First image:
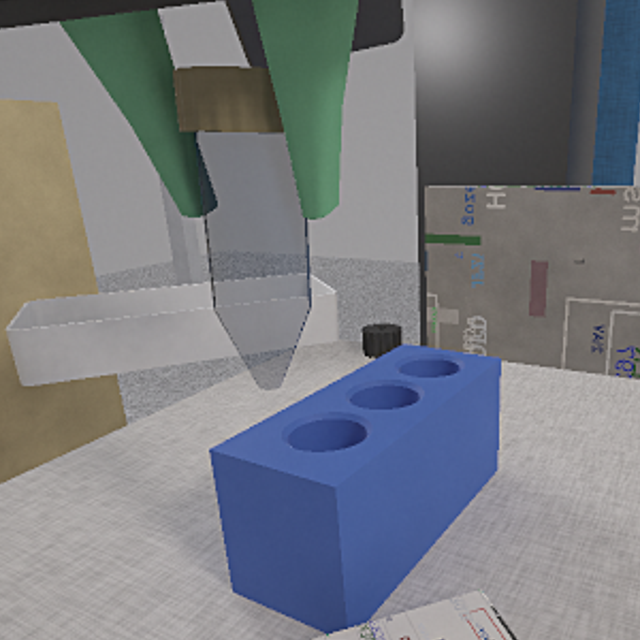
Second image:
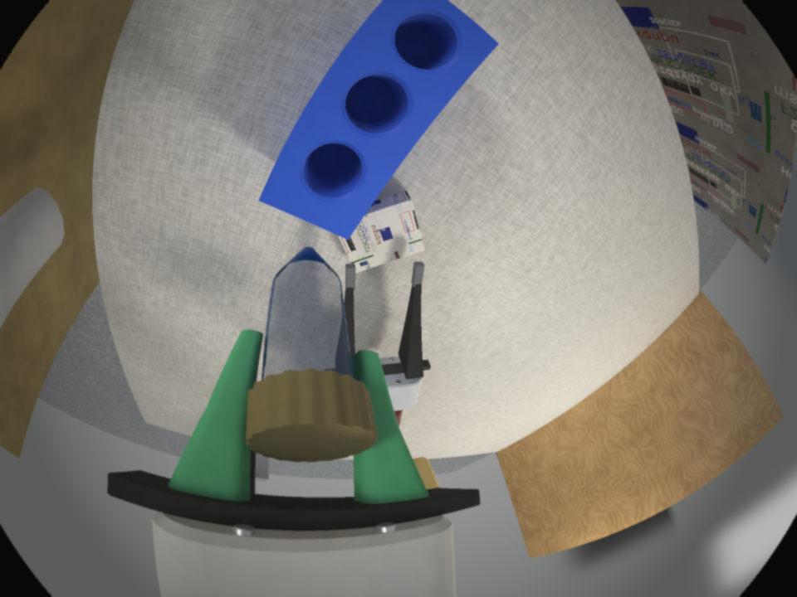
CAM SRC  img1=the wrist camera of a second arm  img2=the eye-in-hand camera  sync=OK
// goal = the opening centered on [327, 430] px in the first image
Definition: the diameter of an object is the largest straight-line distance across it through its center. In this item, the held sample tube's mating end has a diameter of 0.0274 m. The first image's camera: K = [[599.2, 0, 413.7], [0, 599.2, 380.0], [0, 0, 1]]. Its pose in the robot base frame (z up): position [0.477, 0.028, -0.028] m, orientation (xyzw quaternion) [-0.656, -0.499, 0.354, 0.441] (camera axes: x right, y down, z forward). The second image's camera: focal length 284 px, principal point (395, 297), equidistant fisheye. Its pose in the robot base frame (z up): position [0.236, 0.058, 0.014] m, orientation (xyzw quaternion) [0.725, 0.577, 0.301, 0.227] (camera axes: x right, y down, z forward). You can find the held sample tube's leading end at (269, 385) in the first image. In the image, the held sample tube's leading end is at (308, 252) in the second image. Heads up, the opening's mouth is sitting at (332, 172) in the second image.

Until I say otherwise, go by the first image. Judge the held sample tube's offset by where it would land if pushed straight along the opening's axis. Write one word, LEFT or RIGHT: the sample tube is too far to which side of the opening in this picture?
LEFT

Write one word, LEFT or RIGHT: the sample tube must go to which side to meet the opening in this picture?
RIGHT

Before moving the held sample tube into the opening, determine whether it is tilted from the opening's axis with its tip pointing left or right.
Left

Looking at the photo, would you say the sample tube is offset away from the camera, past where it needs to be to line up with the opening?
No

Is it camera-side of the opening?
Yes.

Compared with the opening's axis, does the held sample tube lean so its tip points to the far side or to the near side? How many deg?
1° to the far side
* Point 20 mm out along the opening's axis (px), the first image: (322, 379)
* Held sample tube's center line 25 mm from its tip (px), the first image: (263, 305)
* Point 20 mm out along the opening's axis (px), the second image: (332, 186)
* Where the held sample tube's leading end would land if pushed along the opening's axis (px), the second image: (312, 222)
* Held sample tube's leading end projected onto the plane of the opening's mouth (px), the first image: (279, 469)

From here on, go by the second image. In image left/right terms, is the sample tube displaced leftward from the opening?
Yes

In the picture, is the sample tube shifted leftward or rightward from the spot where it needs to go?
It's shifted leftward.

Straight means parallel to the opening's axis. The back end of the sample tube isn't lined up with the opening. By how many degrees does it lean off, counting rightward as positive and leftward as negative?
+3°

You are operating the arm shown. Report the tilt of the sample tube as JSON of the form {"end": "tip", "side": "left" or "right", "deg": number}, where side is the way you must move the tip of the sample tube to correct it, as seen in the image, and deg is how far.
{"end": "tip", "side": "right", "deg": 3}

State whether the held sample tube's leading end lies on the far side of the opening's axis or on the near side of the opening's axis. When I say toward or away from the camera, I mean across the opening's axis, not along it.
Far side

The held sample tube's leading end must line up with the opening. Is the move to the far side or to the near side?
Near side

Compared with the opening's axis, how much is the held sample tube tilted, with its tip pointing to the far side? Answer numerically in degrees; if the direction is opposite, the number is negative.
-1

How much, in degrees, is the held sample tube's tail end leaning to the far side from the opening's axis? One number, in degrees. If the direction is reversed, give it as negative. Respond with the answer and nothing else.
1
